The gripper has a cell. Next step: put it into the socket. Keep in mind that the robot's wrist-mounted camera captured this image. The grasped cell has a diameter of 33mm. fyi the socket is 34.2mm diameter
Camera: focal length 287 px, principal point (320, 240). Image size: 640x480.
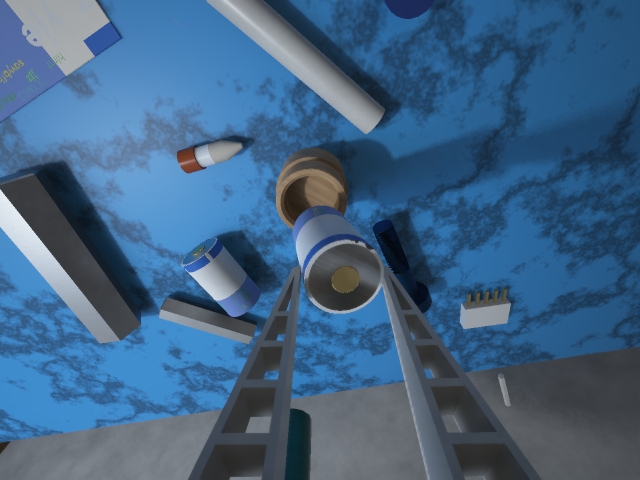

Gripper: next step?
Swing the cell's tail end 9° left and 12° farther from the camera, pivoting on its tip. Move the cell 6 mm left and 12 mm closer to the camera. Then slide it straight in.

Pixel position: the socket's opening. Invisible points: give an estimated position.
(311, 203)

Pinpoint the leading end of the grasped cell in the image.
(320, 232)

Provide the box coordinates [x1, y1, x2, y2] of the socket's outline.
[283, 177, 339, 228]

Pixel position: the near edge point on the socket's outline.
(311, 176)

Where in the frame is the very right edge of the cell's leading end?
(347, 231)

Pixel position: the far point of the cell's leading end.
(320, 257)

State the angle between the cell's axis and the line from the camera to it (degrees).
20

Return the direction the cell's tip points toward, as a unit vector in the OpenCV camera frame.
[-0.16, -0.33, 0.93]

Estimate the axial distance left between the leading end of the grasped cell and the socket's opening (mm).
13

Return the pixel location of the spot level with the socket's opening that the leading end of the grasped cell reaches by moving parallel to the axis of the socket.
(320, 222)
